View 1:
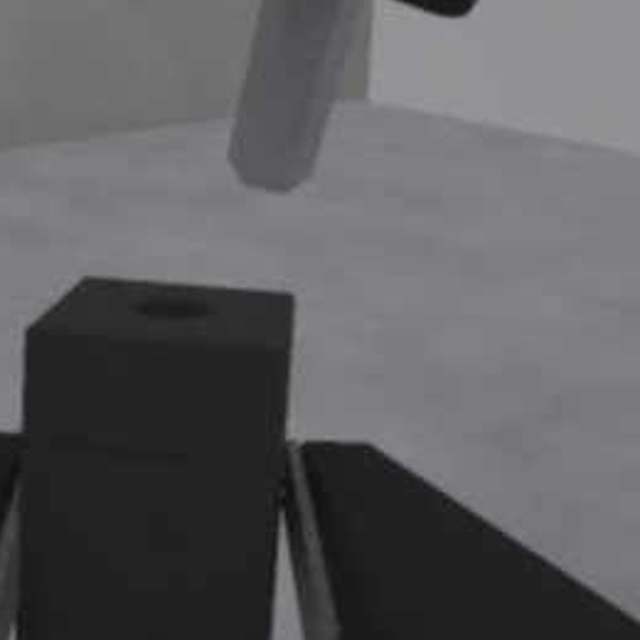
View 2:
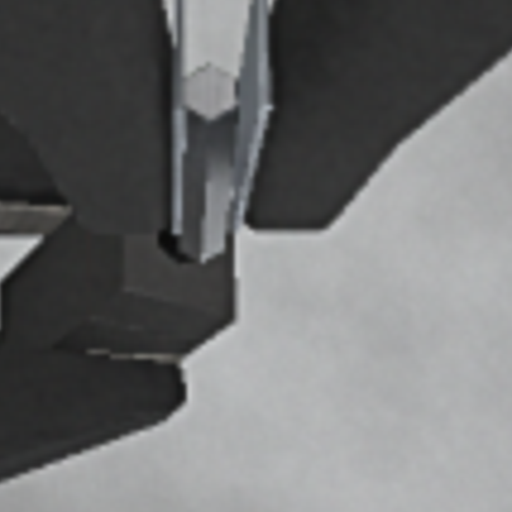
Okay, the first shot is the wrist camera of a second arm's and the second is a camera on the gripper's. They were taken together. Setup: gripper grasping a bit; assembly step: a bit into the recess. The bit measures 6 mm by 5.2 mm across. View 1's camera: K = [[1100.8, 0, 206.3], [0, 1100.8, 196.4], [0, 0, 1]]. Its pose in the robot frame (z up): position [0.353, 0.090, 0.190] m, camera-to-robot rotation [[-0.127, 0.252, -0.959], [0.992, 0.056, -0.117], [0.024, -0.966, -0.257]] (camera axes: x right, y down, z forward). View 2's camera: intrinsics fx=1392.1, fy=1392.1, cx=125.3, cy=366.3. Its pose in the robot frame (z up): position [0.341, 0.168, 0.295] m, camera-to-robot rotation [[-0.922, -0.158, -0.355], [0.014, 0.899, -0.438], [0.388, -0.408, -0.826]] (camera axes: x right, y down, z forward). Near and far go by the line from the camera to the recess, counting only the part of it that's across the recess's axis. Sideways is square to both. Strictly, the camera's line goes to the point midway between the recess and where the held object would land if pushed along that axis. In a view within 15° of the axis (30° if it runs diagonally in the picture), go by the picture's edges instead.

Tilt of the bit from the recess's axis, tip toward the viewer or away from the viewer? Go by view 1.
away
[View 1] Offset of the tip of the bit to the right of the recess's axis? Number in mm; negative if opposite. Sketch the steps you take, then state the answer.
Tip at x=268, y=170, recess at x=172, y=306
Gap along the axis ≈ 11.2 mm
Pushed straight in, it lands at x=257, y=328
Its miss has a component of 86.6 px to the right
Scale that way ≈ 13.75 px/mm
Offset = 86.6 / 13.75 = 6.3 mm
Answer: 6.3
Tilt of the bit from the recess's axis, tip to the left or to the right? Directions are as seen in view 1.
left
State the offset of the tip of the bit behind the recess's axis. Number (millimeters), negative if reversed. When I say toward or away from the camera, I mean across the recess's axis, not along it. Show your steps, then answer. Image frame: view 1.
View 1: tip at x=268, y=170, recess at x=172, y=306
View 2: tip at x=201, y=238, recess at x=180, y=240
Let g be the gap along the axis, d the offset away from view 1's camera, and s the offset to the right in view 1
s ≈ 6.3 mm
In view 1 it looks 9.7 mm out along the axis: 0.97 g + 0.24 d - 0.01 s = 9.7
In view 2 it looks 1.4 mm across the axis (down is positive): 0.66 d + 0.75 s = 1.4
Solving: g = 11.3 mm, d = -5.0 mm
Answer: -5.0
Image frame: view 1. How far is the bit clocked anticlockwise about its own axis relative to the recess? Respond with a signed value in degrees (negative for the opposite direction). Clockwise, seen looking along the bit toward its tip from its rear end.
2
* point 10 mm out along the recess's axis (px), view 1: x=179, y=174
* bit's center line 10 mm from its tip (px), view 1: x=299, y=49
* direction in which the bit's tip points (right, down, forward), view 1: [-0.16, 0.75, 0.65]
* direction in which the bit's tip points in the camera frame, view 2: [0.03, 0.25, 0.97]
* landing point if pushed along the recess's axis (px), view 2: x=151, y=280
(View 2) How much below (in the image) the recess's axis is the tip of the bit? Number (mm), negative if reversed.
1.5
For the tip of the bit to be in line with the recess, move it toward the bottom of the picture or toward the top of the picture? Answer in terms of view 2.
up
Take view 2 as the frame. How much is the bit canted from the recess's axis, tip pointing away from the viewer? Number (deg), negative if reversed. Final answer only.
30
